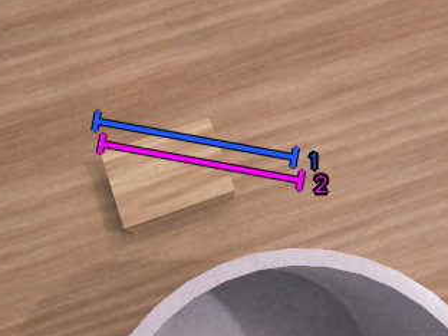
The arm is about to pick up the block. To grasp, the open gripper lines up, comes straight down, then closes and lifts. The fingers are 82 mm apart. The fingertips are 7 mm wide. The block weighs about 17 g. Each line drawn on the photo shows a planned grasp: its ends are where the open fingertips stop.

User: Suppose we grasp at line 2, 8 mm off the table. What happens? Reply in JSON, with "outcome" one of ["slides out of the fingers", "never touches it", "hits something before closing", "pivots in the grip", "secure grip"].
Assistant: {"outcome": "slides out of the fingers"}
